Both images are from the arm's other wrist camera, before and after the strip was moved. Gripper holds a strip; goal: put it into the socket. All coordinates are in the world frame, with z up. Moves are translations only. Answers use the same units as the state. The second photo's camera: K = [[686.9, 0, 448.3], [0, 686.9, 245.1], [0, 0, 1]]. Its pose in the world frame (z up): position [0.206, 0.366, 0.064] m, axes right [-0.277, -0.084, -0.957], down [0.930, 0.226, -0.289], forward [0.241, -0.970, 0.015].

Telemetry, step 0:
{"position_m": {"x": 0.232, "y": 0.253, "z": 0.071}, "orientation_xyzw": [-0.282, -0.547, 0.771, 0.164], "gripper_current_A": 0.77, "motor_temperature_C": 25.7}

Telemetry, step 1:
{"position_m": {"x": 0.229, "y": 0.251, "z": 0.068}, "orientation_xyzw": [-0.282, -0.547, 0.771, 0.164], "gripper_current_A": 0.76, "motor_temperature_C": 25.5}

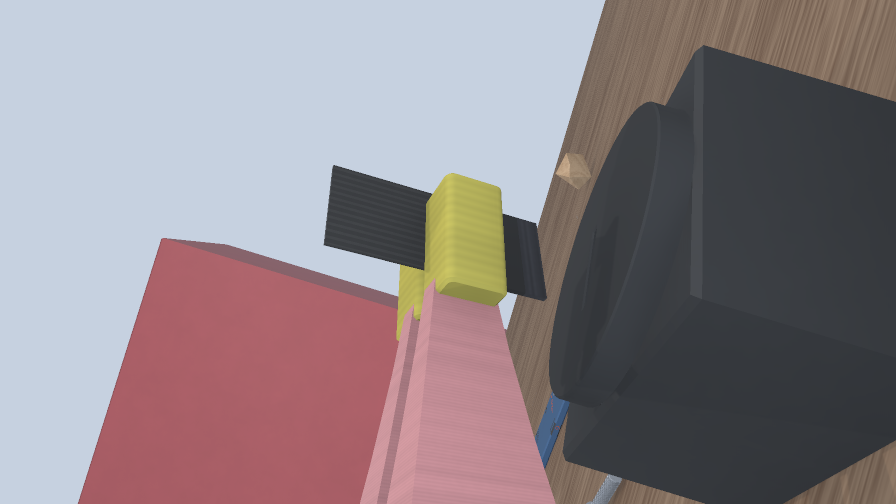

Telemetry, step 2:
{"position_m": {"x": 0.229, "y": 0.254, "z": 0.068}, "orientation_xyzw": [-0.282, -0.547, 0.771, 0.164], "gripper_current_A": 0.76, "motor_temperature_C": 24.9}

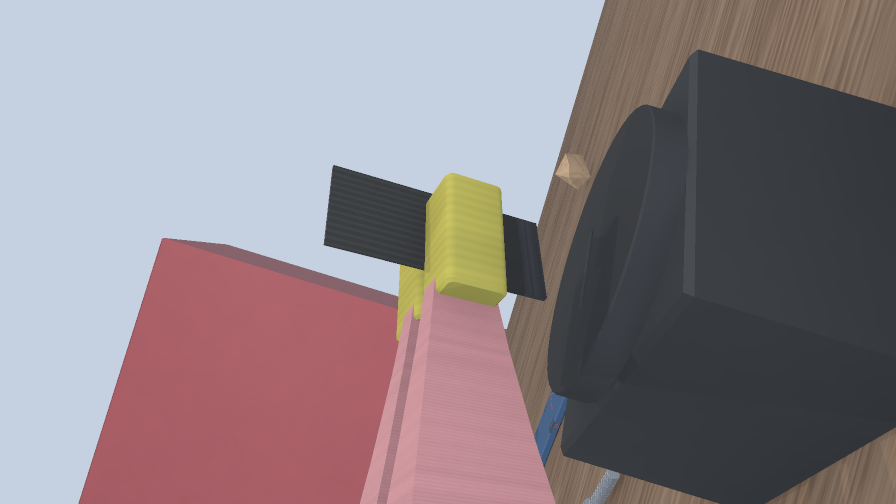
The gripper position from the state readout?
{"x": 0.229, "y": 0.254, "z": 0.068}

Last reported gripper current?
0.76 A

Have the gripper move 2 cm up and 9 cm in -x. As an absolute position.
{"x": 0.139, "y": 0.254, "z": 0.088}

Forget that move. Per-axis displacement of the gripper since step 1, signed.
{"x": 0.000, "y": 0.003, "z": 0.000}
